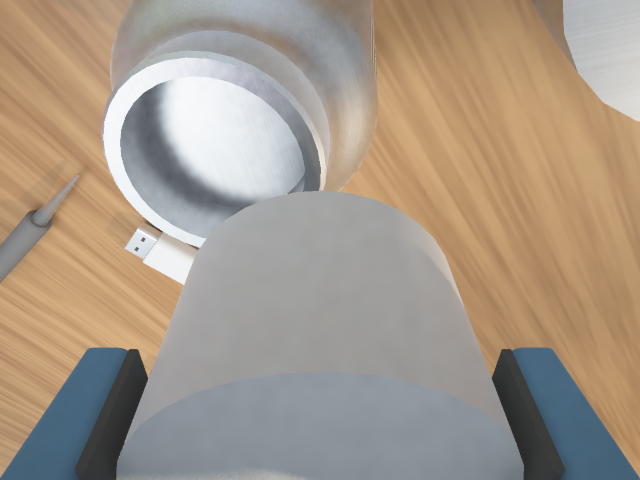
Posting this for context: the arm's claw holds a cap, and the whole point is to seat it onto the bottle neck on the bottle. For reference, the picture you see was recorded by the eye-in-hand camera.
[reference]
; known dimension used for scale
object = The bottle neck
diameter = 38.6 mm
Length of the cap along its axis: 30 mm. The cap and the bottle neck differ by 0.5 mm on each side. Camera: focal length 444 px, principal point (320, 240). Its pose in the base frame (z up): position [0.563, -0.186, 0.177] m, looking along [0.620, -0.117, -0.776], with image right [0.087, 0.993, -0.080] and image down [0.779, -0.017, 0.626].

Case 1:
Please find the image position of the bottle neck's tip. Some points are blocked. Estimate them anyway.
(213, 169)

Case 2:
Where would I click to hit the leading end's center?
(320, 304)

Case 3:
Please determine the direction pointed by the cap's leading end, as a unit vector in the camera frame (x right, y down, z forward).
[0.00, -0.58, 0.82]

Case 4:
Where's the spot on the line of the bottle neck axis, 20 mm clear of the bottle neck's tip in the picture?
(174, 243)

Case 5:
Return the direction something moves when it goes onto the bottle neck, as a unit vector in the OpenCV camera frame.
[0.08, -0.63, 0.78]

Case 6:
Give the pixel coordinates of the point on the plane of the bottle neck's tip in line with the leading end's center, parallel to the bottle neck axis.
(326, 243)

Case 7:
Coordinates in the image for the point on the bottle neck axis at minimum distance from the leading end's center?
(184, 224)

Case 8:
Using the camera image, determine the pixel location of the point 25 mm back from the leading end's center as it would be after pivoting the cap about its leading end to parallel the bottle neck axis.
(303, 460)

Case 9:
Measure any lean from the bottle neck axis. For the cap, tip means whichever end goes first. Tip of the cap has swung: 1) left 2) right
1

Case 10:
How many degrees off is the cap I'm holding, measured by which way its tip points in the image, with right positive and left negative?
-3°

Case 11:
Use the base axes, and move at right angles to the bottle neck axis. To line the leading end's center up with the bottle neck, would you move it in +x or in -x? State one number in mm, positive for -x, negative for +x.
16.7

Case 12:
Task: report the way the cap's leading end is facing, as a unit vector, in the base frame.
[0.06, -0.09, -0.99]

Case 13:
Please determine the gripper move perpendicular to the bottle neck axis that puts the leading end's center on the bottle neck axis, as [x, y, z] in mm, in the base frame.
[-16.7, -18.2, 0.0]

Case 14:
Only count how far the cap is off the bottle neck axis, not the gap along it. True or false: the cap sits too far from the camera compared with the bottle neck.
True

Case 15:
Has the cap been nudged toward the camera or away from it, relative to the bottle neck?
Away from it

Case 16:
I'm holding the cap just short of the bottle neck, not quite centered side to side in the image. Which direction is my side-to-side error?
Rightward.

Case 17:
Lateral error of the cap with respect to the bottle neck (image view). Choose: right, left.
Right

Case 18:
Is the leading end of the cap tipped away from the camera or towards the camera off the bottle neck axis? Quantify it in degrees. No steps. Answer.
Away, 5 degrees

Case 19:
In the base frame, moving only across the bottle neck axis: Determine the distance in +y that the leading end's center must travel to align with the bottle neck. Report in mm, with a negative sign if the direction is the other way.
-18.2

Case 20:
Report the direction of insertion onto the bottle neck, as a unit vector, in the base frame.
[0.00, 0.00, -1.00]
